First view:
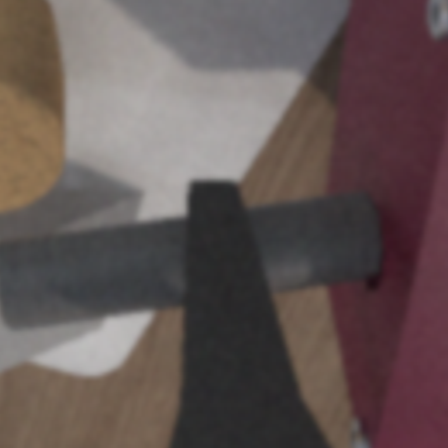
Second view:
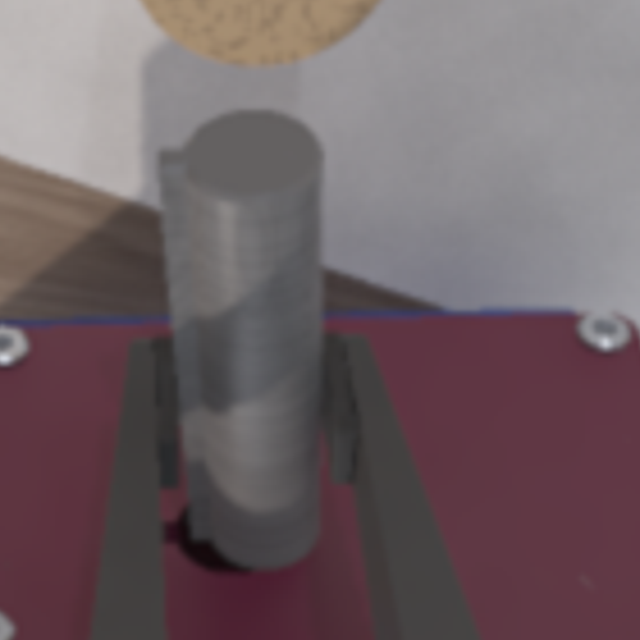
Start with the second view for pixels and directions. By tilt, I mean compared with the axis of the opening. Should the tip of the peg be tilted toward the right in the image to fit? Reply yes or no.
no

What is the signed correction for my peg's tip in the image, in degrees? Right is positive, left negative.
-3.0°

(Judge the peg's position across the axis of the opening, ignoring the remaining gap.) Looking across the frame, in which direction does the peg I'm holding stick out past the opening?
To the right.

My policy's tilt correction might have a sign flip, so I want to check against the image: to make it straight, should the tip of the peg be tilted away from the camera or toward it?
The tip should be tilted toward the camera.
